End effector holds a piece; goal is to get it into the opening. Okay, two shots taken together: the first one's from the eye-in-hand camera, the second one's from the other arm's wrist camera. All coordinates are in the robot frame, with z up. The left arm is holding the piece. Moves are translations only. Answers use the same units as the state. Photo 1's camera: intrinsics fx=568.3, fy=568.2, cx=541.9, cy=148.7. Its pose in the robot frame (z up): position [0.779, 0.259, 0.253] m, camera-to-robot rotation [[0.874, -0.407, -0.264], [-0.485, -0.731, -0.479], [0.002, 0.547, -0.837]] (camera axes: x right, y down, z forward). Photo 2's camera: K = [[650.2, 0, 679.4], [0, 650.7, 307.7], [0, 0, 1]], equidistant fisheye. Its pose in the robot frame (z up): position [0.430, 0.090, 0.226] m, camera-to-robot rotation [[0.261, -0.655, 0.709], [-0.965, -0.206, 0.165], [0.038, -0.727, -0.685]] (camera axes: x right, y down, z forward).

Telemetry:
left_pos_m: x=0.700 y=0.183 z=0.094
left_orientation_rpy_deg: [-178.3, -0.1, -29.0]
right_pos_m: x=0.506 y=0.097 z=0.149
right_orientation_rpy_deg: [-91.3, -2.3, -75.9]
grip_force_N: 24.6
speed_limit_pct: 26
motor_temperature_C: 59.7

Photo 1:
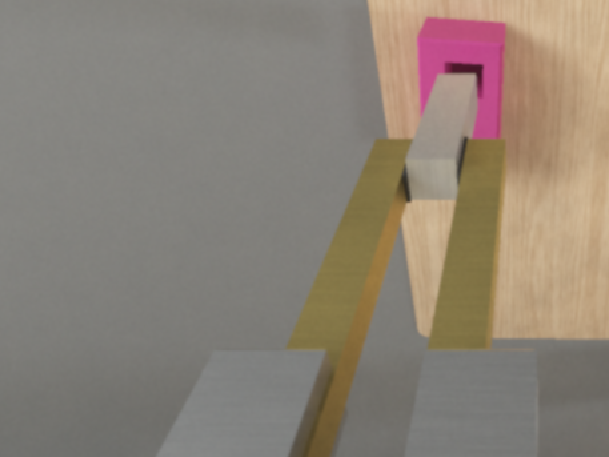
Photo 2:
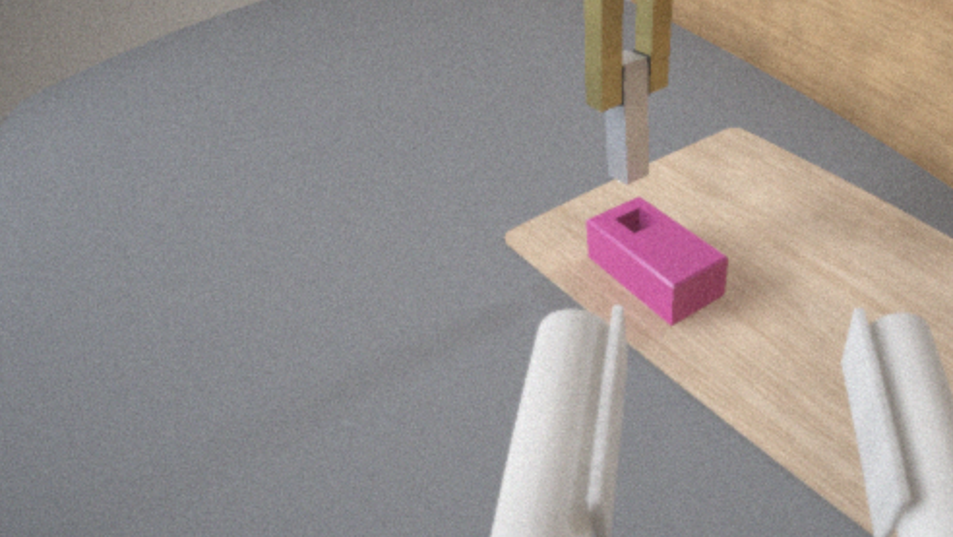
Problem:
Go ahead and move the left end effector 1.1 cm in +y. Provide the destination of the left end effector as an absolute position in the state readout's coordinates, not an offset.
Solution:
x=0.700 y=0.194 z=0.094
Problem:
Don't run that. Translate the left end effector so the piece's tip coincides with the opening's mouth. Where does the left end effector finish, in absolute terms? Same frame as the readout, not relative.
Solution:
x=0.696 y=0.177 z=0.070
